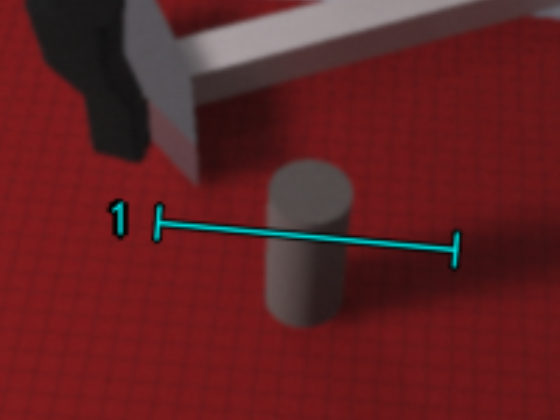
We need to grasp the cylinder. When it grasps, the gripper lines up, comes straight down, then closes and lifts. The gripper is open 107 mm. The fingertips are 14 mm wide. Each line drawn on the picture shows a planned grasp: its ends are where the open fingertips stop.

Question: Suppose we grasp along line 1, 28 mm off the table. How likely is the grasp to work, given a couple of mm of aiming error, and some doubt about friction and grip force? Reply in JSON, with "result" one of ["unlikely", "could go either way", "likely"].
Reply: {"result": "likely"}
